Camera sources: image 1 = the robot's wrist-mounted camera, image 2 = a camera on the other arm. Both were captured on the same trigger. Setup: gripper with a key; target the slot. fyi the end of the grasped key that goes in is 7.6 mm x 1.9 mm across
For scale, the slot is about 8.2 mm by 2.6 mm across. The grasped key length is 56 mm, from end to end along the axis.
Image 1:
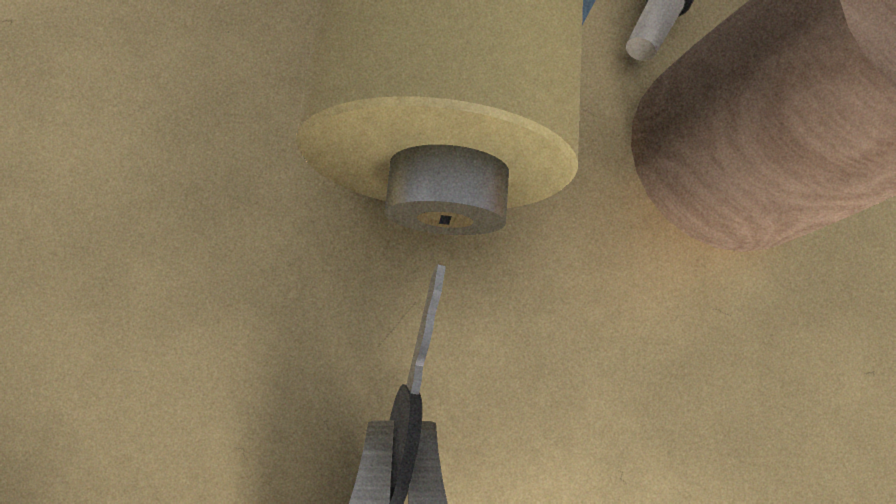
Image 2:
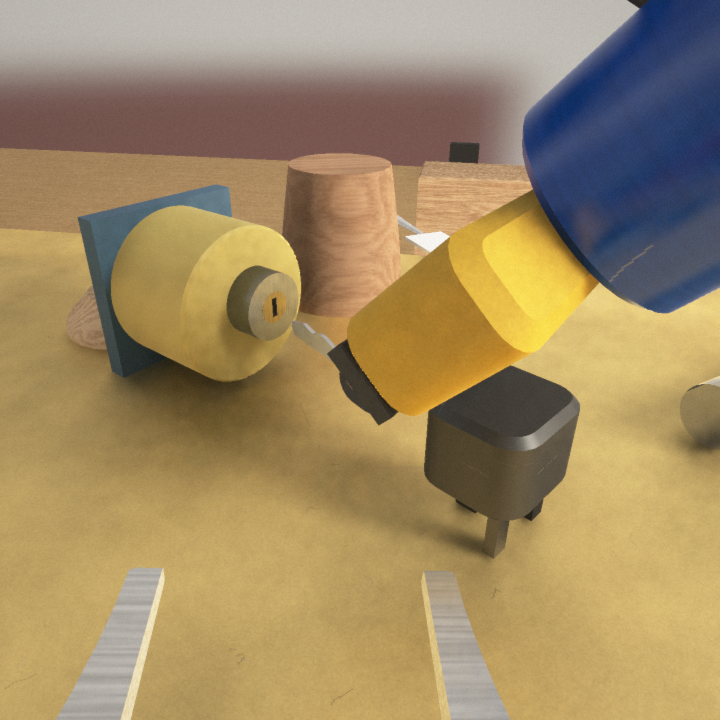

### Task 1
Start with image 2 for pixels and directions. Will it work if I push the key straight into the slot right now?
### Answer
No. Swing the key's rear end 11 degrees up in the image, pivoting on its tip. Twist it 9 degrees counterclockwise, as seen from its rear end. Move the key 3.4 mm up in the image and 2.5 mm closer to the camera. Then guide it straight in.
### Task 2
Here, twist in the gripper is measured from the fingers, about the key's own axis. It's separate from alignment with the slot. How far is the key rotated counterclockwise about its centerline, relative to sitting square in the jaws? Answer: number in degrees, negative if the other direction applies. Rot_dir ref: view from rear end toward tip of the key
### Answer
-8
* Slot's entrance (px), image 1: (445, 219)
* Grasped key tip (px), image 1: (441, 265)
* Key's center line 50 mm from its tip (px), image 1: (393, 471)
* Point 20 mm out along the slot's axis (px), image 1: (437, 303)
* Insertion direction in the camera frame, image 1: [0.08, -0.97, 0.21]
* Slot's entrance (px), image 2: (274, 307)
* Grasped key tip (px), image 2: (293, 323)
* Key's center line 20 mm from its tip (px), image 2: (326, 346)
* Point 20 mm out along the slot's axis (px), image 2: (310, 320)
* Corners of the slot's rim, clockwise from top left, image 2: (271, 299), (276, 297), (277, 315), (272, 317)
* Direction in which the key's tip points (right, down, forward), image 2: [-0.69, -0.48, 0.54]
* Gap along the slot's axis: 10.3 mm
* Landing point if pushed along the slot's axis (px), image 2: (275, 316)
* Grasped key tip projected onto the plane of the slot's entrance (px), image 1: (444, 224)
